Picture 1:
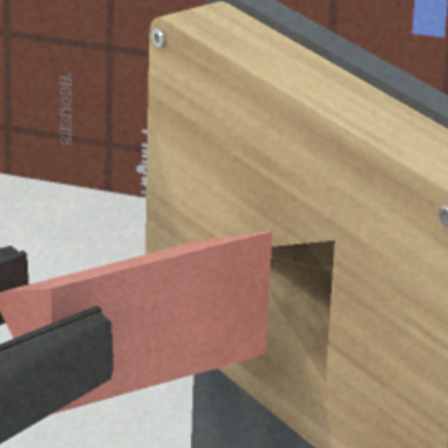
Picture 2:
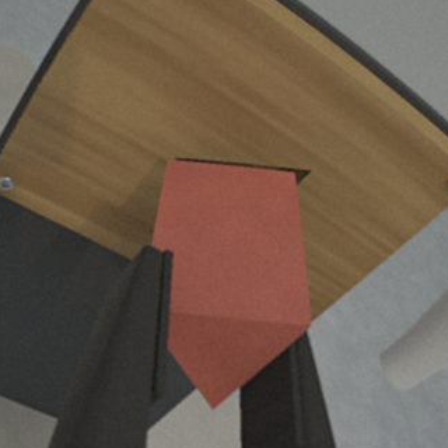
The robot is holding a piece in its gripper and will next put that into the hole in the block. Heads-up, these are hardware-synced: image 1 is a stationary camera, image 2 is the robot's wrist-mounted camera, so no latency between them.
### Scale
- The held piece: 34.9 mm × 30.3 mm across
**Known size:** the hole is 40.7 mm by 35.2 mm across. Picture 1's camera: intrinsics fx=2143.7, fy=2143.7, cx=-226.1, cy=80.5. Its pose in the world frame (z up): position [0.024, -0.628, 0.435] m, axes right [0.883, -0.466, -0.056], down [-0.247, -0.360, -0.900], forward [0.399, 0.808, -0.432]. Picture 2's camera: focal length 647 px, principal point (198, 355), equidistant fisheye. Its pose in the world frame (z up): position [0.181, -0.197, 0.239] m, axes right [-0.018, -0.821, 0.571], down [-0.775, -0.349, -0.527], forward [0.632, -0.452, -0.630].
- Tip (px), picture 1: (245, 275)
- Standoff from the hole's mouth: 11 mm
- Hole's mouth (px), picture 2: (239, 195)
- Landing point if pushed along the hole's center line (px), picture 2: (227, 174)
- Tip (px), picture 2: (227, 196)
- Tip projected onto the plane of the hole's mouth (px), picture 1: (282, 263)

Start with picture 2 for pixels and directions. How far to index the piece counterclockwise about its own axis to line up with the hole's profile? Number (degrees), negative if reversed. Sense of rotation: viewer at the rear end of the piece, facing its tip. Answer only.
-0.6

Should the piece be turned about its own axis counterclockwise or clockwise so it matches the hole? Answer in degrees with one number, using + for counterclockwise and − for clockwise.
-0.6

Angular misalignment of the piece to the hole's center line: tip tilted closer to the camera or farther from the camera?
Farther

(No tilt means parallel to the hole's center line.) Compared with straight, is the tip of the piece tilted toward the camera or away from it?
The tip is tilted 2.4° away from the camera.

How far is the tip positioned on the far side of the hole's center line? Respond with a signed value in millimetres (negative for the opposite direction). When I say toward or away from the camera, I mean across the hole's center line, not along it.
-8

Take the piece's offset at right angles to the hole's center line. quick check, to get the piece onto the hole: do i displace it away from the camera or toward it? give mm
away from the camera, 8 mm
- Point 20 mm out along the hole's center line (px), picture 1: (233, 312)
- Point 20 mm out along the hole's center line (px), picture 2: (240, 236)
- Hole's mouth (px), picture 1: (300, 290)

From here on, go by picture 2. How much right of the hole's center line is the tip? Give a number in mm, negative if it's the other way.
-3

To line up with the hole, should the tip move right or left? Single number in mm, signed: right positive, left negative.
3
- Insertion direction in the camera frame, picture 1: [0.90, -0.23, 0.36]
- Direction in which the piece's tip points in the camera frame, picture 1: [0.93, -0.20, 0.32]
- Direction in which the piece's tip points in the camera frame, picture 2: [0.06, -0.73, 0.68]
